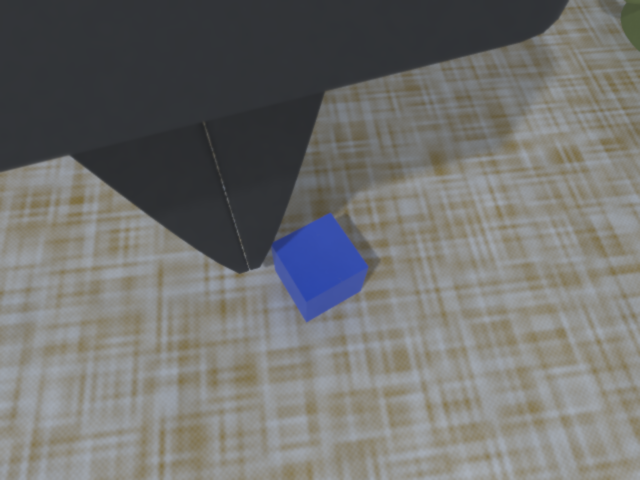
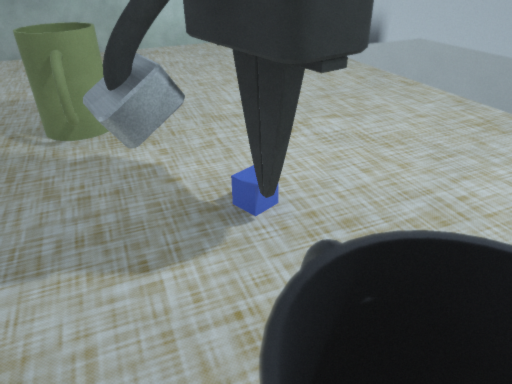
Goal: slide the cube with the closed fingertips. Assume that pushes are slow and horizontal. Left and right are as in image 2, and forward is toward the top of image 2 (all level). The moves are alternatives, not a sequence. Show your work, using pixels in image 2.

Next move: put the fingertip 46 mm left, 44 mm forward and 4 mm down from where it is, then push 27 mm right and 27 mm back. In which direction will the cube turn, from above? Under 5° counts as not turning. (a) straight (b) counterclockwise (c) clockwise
Center of mass: (255, 189)
Path: (210, 172) to (242, 188)
Looking along the push, its line passes 12 mm right of the center of mass.
Pushing on the right turns it counterclockwise.
Answer: b

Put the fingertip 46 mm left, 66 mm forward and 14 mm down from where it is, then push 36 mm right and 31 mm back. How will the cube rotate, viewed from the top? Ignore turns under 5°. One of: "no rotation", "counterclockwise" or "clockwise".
Center of mass: (255, 189)
Path: (213, 171) to (254, 188)
Looking along the push, its line passes 7 mm left of the center of mass.
Pushing on the left turns it clockwise.
Answer: clockwise

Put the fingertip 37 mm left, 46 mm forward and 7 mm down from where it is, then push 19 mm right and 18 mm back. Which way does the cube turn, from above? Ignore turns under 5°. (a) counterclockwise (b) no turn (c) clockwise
Center of mass: (255, 189)
Path: (221, 174) to (242, 185)
Looking along the push, its line passes 5 mm right of the center of mass.
Pushing on the right turns it counterclockwise.
Answer: a

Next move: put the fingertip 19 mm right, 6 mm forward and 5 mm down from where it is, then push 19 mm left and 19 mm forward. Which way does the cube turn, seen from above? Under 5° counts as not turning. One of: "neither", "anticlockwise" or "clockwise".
Center of mass: (255, 189)
Path: (292, 197) to (265, 185)
Looking along the push, its line passes 6 mm right of the center of mass.
Pushing on the right turns it counterclockwise.
Answer: anticlockwise

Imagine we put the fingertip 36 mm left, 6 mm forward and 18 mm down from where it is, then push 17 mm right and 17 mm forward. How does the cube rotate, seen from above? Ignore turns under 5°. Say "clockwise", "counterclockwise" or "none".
Center of mass: (255, 189)
Path: (220, 212) to (242, 200)
Looking along the push, its line passes 6 mm left of the center of mass.
Pushing on the left turns it clockwise.
Answer: clockwise
